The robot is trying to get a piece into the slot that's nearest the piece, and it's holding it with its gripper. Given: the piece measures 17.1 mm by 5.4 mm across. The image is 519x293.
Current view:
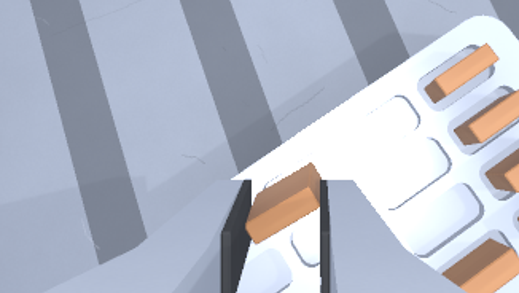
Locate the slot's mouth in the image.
(303, 182)
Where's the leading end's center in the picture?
(289, 186)
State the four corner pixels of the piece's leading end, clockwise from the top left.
(255, 193), (312, 160), (322, 178), (266, 211)
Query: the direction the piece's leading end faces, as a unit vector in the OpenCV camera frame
[0.03, -0.02, 1.00]
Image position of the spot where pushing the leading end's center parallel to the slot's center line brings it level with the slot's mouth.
(291, 185)
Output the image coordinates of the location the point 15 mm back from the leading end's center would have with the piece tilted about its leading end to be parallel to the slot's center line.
(283, 188)
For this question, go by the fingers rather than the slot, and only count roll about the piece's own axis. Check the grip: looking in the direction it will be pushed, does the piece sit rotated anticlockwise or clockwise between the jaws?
It sits rotated anticlockwise between the jaws.
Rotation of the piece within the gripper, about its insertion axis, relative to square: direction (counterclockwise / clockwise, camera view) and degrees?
counterclockwise, 31°
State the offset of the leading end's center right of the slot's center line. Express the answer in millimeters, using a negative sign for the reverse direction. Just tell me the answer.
-3.1
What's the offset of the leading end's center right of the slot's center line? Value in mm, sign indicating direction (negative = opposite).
-3.1
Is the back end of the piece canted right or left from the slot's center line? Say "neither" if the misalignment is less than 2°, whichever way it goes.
neither
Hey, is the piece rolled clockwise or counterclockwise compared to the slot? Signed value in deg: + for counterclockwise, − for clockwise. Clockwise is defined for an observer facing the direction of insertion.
-3
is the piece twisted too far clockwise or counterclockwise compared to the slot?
clockwise
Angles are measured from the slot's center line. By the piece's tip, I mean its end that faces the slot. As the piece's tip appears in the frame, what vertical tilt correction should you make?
Tip tilted down
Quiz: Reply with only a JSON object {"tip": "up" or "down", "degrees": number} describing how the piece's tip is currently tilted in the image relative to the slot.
{"tip": "up", "degrees": 17}
